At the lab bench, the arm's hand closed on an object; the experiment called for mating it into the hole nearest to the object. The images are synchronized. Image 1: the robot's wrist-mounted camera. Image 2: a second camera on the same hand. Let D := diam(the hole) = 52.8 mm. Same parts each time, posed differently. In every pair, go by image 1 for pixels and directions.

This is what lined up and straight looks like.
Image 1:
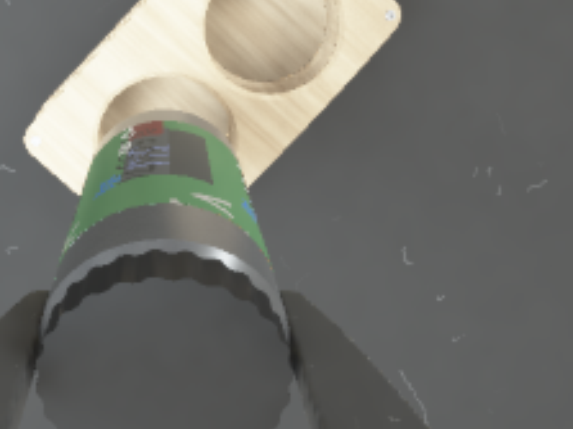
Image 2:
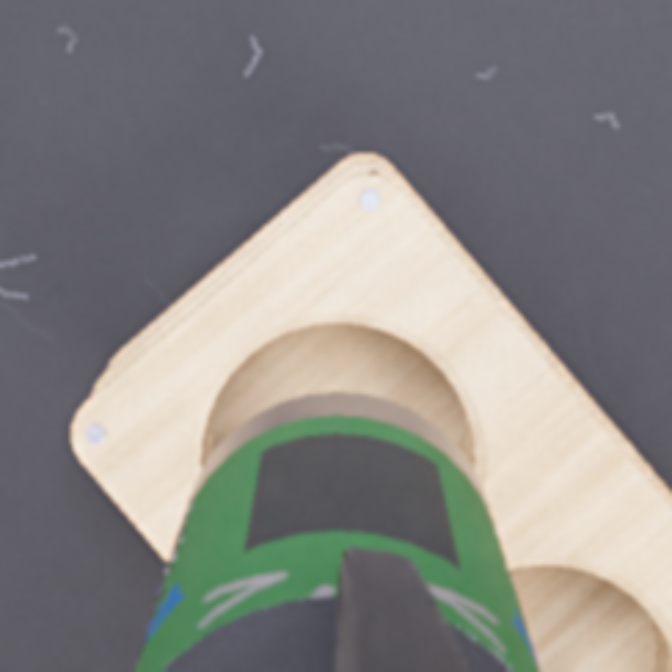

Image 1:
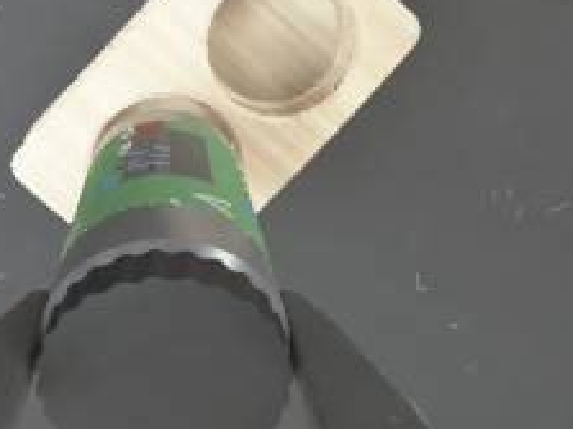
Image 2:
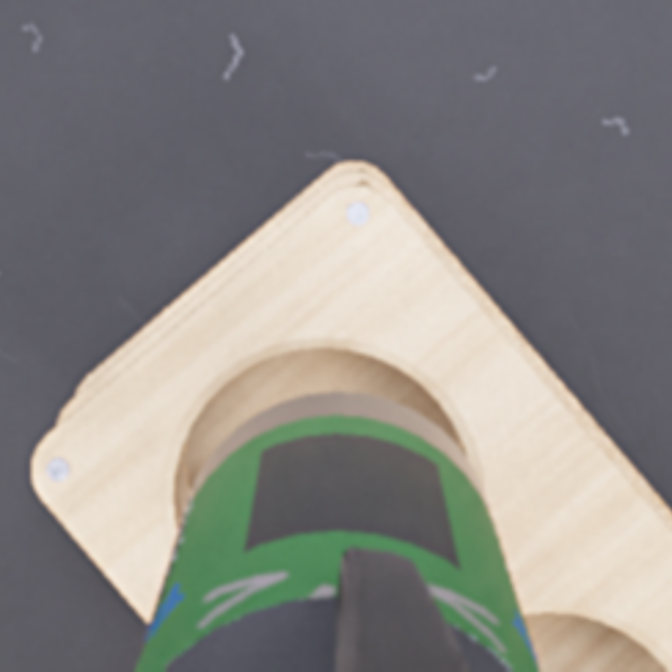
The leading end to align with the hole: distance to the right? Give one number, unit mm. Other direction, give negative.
0
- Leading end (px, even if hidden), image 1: (164, 180)

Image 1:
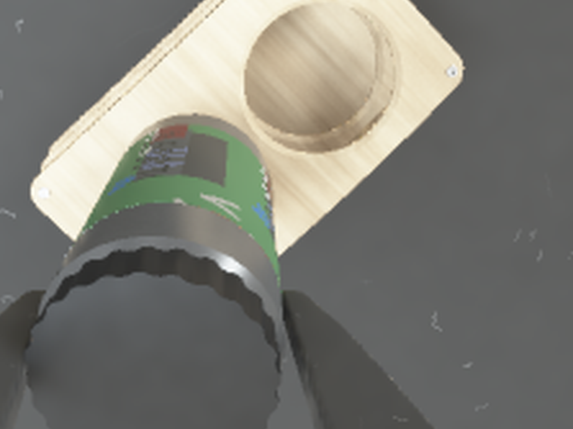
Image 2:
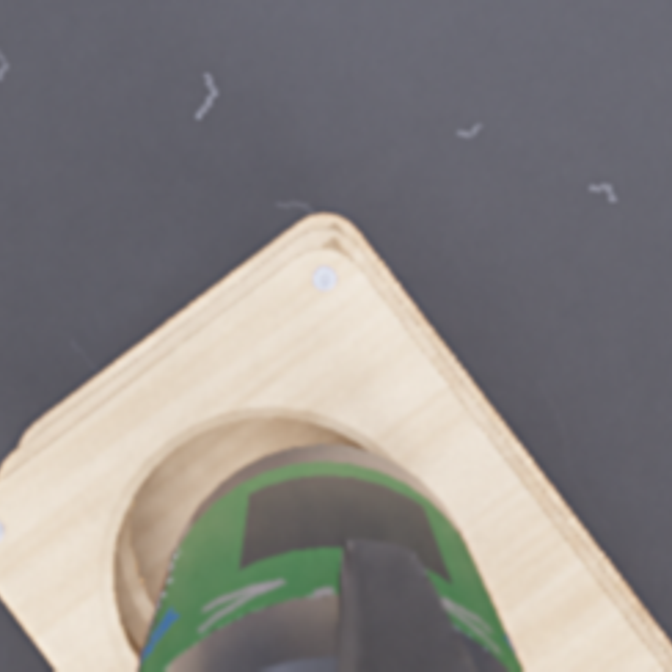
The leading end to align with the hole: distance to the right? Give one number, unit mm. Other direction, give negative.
-1
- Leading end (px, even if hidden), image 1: (193, 185)

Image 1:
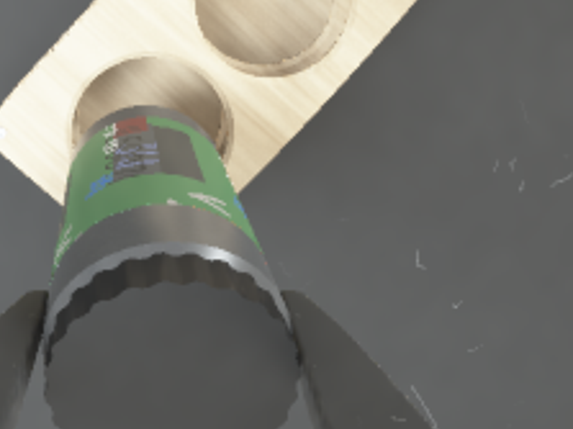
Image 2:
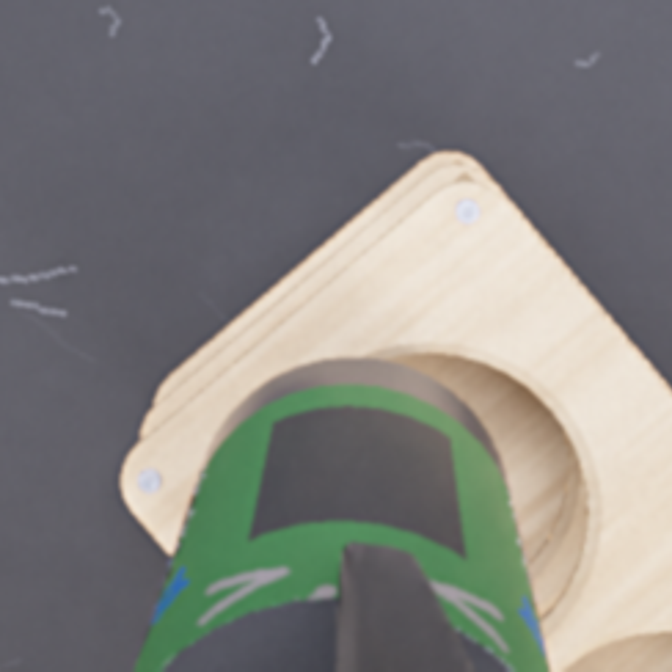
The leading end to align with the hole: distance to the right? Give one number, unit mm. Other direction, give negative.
2
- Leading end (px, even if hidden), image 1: (145, 176)
